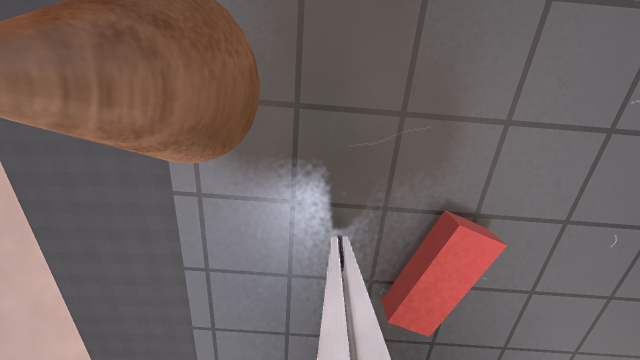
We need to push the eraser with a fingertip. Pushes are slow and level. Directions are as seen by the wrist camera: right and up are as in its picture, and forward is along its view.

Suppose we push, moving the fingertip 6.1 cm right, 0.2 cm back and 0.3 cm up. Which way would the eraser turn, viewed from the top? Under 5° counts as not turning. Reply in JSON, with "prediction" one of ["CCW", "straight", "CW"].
{"prediction": "CW"}

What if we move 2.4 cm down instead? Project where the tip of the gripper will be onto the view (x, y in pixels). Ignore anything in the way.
(339, 295)
